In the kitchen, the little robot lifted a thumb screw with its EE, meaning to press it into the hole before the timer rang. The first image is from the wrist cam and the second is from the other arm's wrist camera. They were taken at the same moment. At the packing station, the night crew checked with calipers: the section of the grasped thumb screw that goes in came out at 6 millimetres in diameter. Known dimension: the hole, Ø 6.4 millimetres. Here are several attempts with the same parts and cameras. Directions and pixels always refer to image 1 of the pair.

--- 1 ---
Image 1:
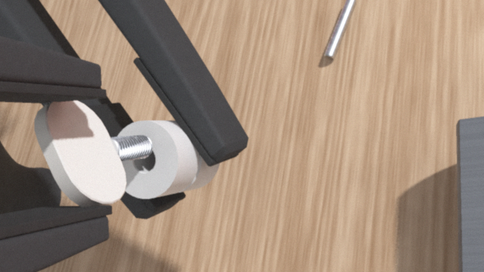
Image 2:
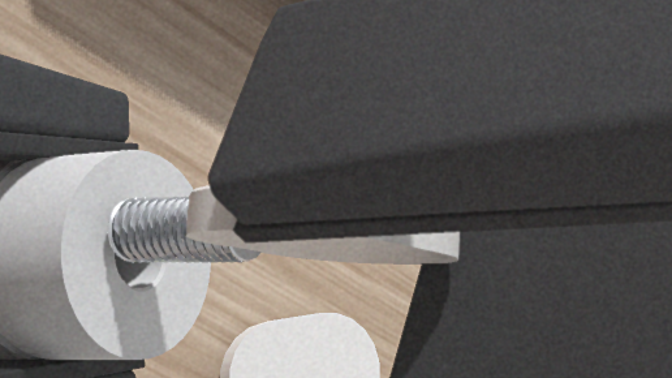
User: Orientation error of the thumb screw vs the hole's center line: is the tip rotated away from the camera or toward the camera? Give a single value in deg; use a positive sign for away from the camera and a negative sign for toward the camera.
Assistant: -2
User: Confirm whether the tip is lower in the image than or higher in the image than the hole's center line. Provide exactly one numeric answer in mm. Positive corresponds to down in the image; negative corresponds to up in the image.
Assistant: -3.3
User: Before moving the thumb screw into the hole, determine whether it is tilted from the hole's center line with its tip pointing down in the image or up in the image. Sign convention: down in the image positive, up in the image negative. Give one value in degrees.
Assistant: -1
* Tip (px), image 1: (143, 146)
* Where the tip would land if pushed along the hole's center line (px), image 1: (145, 146)

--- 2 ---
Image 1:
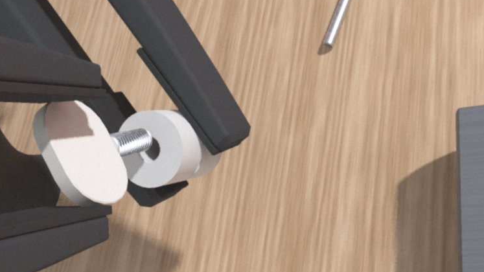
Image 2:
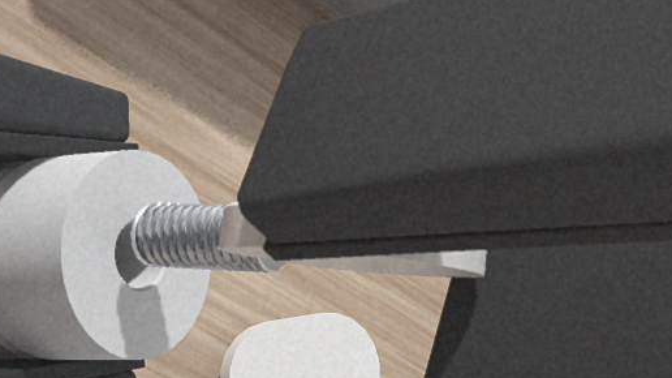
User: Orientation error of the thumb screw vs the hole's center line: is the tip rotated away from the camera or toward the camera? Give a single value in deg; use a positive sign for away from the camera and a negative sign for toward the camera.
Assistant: -2
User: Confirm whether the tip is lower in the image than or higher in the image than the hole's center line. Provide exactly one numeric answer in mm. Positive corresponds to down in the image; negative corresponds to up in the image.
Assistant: -2.6
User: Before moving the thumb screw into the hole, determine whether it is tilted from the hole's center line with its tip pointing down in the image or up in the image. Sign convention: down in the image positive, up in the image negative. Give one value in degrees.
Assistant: -4
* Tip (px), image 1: (142, 139)
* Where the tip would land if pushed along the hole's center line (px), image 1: (149, 138)

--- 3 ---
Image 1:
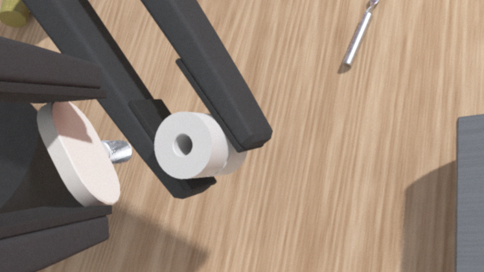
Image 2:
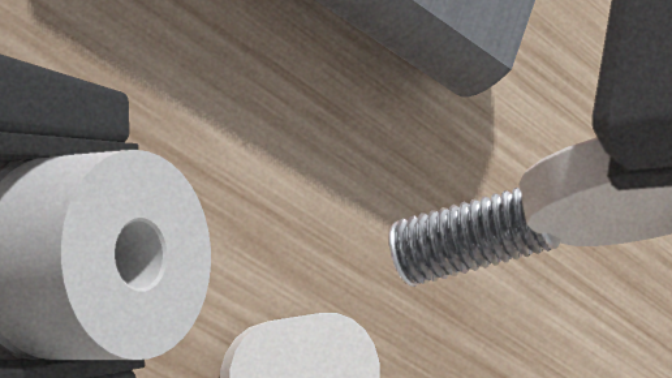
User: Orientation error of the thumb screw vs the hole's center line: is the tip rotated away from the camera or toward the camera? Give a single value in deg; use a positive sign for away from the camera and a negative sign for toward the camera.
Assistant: 15
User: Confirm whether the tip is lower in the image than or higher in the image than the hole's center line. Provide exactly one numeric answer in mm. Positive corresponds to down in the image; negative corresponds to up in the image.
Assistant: 1.6
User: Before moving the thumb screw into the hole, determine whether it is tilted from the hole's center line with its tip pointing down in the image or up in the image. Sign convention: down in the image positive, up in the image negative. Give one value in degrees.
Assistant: -1
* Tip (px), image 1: (121, 151)
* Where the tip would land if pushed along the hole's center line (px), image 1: (182, 150)

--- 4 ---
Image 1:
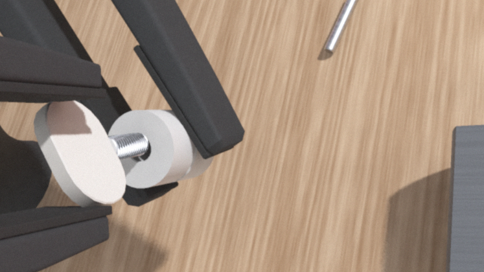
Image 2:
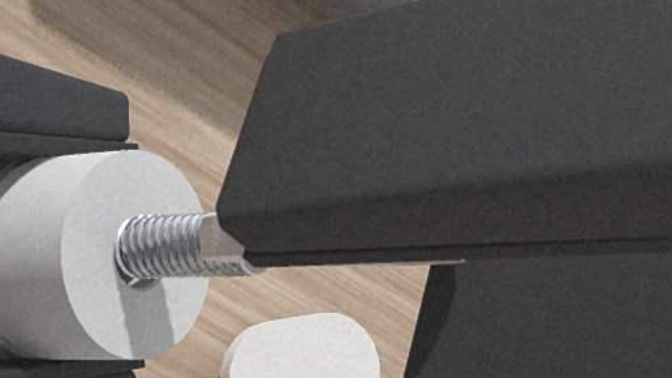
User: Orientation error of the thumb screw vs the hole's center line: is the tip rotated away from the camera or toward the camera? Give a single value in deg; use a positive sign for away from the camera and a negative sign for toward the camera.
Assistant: 1
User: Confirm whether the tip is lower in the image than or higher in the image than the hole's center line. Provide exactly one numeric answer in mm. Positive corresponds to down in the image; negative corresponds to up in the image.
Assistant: -1.3
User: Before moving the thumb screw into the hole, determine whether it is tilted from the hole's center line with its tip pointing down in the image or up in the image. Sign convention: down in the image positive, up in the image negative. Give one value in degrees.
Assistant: -2
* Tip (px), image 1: (138, 144)
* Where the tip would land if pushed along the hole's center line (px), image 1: (139, 144)

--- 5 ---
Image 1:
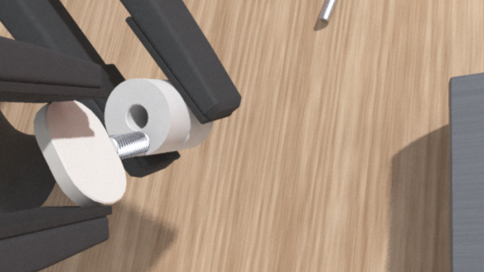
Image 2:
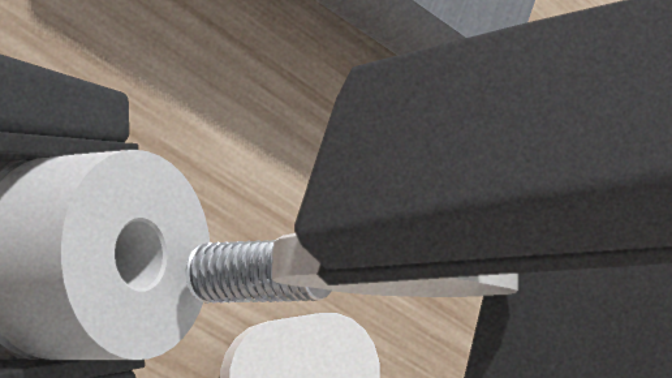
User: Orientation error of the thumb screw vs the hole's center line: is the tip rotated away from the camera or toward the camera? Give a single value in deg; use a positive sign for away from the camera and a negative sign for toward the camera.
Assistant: 1
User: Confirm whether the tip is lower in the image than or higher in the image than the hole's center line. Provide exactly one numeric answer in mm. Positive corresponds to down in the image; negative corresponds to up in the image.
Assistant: 6.6
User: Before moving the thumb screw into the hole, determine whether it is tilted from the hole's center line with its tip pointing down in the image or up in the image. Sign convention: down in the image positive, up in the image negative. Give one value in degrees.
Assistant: -2
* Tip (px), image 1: (140, 143)
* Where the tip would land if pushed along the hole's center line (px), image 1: (144, 142)

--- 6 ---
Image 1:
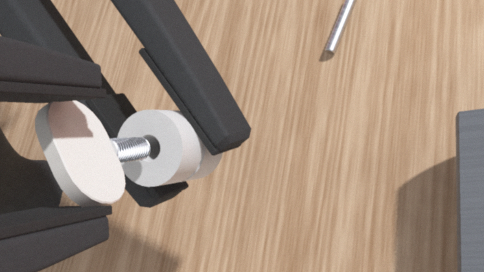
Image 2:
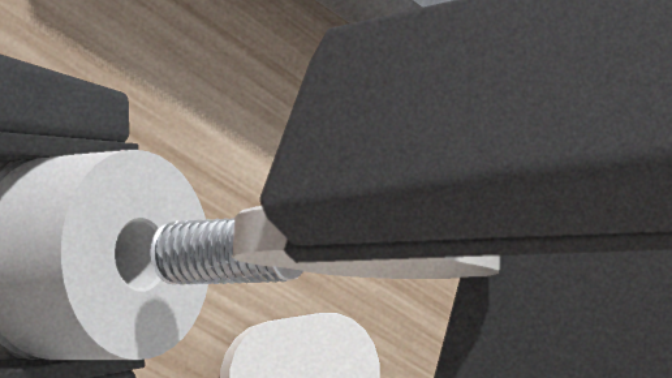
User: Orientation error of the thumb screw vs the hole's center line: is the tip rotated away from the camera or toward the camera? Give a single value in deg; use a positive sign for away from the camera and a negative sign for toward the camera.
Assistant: 0
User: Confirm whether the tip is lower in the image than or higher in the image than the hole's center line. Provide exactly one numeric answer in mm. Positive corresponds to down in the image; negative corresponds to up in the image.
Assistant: 0.0
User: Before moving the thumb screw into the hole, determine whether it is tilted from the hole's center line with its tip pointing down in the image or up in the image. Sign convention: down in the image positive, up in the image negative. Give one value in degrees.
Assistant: 0
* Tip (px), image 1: (140, 148)
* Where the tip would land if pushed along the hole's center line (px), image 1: (148, 148)
